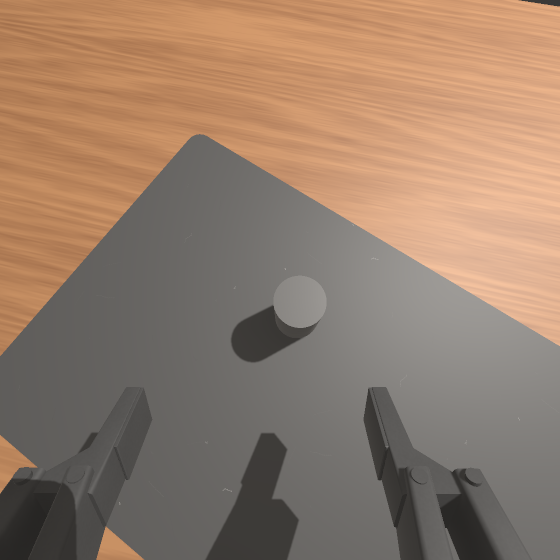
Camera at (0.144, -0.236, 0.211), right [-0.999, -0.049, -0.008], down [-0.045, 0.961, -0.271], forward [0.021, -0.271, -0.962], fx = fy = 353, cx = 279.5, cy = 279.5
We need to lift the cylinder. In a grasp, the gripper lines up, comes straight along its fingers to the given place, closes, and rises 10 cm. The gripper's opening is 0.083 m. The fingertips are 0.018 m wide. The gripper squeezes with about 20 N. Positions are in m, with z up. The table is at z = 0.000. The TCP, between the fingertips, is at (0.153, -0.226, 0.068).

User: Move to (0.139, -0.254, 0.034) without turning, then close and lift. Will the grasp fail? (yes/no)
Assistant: yes

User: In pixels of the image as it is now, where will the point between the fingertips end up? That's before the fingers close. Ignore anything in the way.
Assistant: (294, 341)
